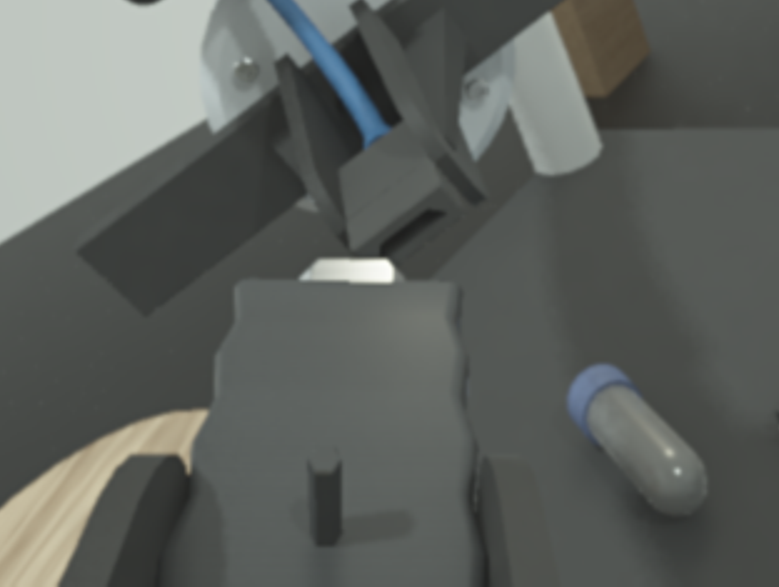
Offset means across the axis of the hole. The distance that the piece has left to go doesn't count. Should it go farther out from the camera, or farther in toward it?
Farther out from the camera, 13 mm.
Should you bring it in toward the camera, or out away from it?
Out away from it
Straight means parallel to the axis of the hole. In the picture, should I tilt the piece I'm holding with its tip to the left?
Yes
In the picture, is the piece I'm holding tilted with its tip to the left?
No
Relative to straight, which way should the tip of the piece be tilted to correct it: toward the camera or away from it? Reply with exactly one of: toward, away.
away
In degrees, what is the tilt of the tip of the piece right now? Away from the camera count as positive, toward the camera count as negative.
-5°
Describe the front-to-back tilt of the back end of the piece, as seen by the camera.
Leaning away from the camera
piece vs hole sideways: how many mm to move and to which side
7 mm, right
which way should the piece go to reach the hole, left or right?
right
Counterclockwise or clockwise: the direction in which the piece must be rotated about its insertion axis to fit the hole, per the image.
counterclockwise
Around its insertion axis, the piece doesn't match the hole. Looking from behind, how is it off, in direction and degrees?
Clockwise by 37°
